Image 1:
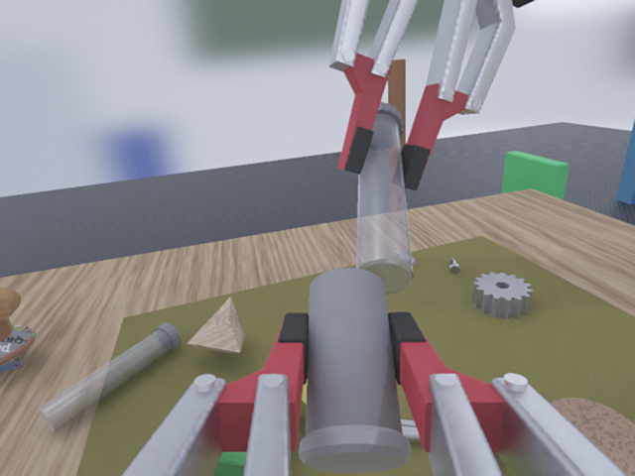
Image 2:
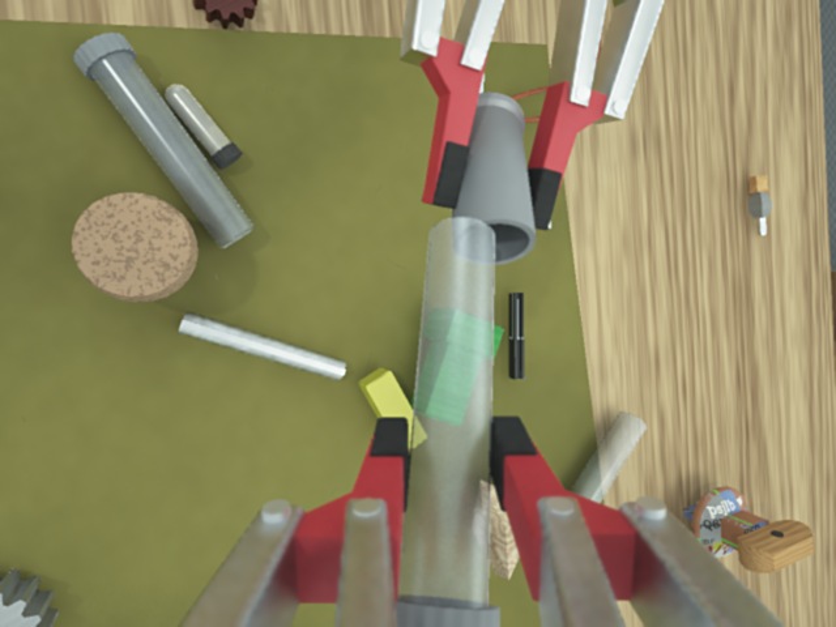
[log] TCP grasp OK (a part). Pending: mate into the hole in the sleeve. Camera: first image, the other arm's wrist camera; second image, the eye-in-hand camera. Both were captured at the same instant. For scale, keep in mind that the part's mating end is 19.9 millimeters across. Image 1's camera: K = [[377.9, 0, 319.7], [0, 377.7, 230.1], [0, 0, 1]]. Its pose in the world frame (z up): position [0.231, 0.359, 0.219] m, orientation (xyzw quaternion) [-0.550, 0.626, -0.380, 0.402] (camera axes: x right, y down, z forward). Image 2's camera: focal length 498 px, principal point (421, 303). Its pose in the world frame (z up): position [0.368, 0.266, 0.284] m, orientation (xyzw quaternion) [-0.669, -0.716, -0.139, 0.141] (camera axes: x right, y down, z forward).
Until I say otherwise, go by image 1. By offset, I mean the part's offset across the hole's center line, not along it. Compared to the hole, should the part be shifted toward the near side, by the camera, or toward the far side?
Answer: Toward the far side, 2 mm.
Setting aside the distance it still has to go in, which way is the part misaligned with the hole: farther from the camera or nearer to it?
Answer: Nearer
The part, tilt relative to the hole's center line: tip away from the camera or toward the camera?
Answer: toward
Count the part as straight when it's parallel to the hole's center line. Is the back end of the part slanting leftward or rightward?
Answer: It slants rightward.
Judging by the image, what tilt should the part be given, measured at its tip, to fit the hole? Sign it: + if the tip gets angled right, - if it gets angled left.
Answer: 4°
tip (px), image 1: (384, 279)
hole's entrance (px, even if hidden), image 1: (346, 289)
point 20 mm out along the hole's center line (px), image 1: (344, 245)
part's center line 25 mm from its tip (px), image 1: (382, 227)
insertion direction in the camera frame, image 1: [-0.01, 0.75, -0.66]
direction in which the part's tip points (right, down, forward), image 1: [-0.09, 0.72, -0.69]
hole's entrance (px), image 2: (494, 244)
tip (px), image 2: (461, 234)
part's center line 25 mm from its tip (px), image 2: (457, 309)
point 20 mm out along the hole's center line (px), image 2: (499, 300)
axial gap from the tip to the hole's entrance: 2 mm
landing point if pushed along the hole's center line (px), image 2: (461, 229)
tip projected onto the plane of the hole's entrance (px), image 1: (385, 283)
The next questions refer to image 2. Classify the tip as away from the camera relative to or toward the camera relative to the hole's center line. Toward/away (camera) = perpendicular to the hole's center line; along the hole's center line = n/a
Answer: toward
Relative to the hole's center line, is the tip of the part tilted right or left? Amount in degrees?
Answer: 5 degrees right
